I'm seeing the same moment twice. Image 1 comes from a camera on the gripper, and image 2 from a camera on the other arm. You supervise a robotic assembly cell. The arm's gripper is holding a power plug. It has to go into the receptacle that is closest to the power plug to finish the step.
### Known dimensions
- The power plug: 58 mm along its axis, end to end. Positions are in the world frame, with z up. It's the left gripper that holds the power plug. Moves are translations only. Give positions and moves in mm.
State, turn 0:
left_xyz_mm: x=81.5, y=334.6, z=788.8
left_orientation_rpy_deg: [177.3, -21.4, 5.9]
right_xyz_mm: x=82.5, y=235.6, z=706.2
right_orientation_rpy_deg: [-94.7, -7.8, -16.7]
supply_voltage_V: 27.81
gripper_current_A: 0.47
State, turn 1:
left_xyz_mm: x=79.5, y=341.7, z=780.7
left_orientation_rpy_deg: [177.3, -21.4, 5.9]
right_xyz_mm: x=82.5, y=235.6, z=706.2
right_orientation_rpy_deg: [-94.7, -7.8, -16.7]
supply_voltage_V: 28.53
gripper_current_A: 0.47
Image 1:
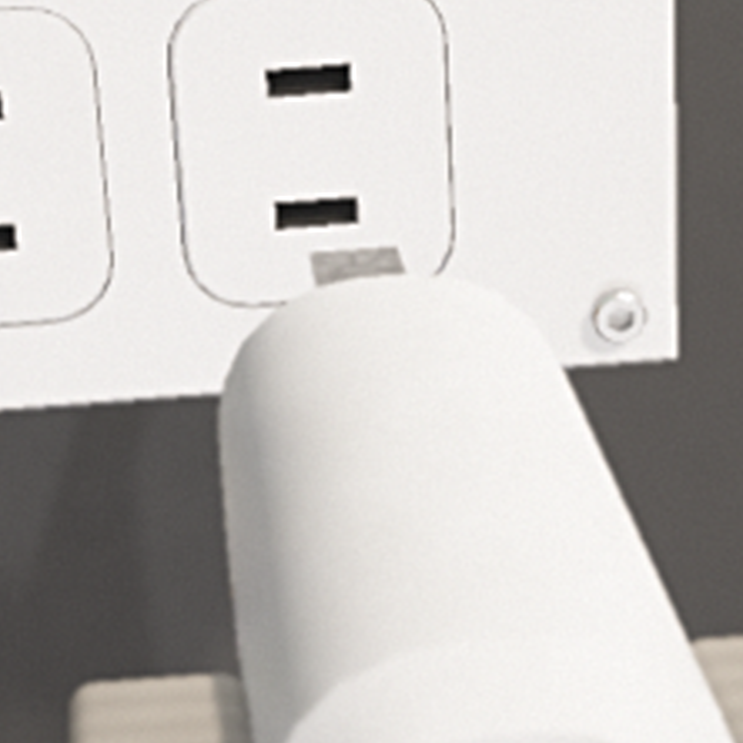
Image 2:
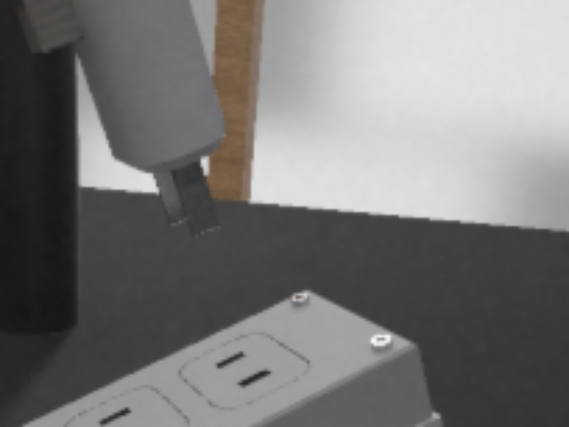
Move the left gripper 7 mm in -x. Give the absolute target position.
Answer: x=72.5, y=341.7, z=780.7
